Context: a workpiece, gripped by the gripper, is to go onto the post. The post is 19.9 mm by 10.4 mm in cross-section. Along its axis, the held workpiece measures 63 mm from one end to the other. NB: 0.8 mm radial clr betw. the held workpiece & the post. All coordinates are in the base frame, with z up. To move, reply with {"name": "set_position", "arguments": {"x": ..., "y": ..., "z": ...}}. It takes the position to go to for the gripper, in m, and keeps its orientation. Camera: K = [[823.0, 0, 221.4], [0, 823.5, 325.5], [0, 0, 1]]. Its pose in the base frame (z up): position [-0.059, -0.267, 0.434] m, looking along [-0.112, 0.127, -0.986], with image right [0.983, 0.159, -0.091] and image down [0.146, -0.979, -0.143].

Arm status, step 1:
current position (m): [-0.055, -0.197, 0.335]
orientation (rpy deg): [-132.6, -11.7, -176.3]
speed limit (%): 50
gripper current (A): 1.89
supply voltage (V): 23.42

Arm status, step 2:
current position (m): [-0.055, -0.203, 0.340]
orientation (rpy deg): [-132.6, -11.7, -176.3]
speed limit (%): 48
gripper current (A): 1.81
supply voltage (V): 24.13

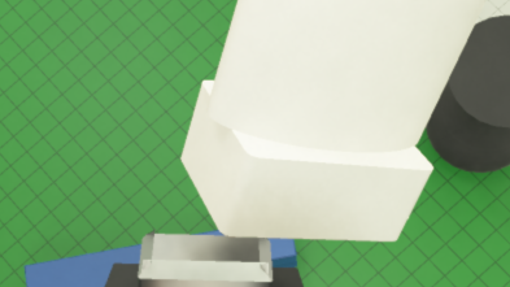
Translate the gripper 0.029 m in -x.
{"name": "set_position", "arguments": {"x": -0.084, "y": -0.203, "z": 0.340}}
